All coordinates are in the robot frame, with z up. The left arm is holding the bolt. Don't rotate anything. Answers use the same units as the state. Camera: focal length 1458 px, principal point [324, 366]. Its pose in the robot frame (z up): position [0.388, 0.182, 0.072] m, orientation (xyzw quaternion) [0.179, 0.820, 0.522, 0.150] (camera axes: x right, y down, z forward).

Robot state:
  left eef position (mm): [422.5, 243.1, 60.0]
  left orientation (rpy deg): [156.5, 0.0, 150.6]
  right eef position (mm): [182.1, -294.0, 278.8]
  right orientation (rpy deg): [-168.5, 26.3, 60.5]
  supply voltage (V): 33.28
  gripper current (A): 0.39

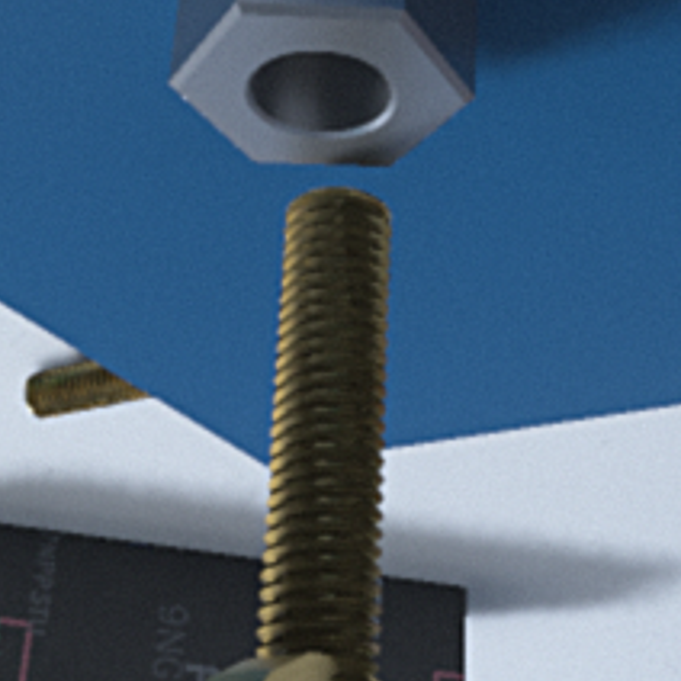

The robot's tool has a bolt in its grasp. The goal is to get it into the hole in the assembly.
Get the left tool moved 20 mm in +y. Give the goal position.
[422.5, 263.1, 60.0]
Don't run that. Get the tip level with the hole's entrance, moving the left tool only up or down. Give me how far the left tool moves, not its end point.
[0.0, 0.0, -1.6]
